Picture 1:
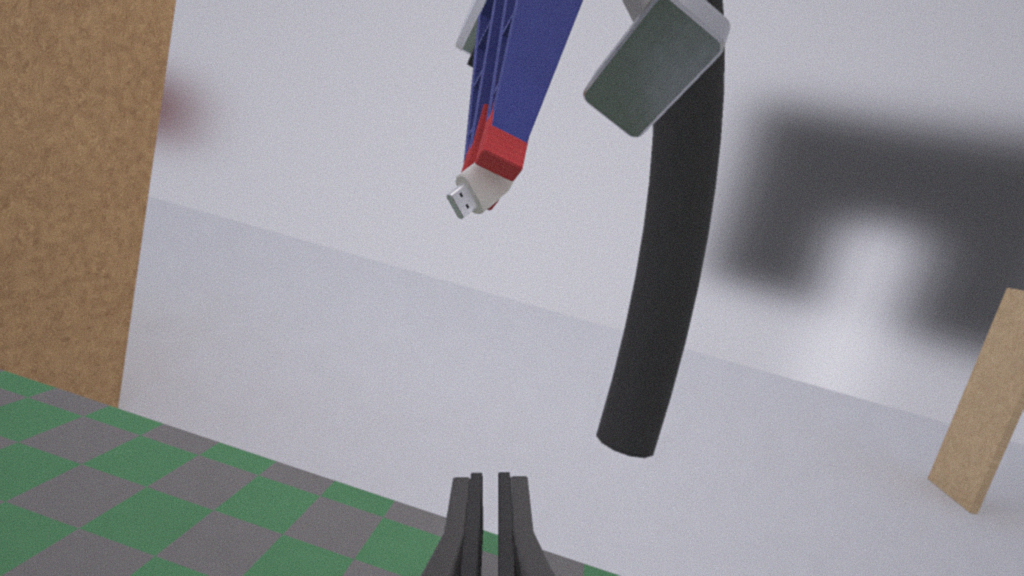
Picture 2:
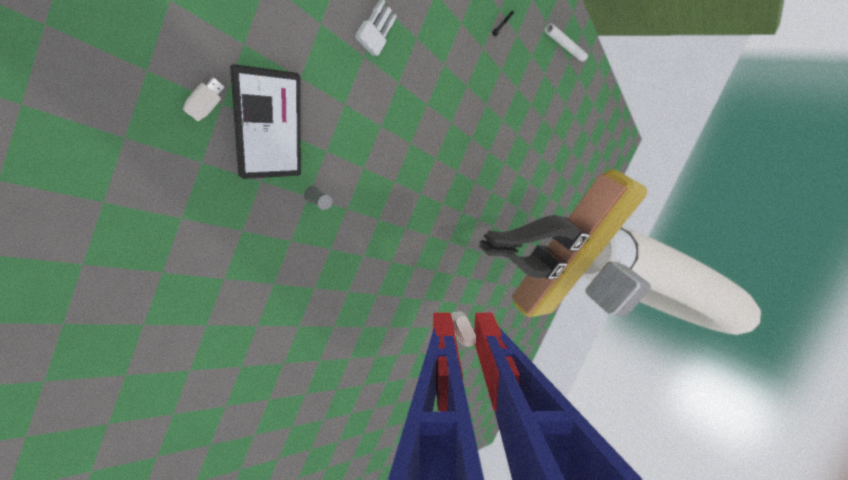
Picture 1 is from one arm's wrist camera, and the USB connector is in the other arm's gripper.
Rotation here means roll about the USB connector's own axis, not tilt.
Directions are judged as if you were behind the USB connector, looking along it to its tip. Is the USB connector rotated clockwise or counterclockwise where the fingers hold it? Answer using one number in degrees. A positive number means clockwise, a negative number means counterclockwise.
-26.0
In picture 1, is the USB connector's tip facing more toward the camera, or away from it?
Toward
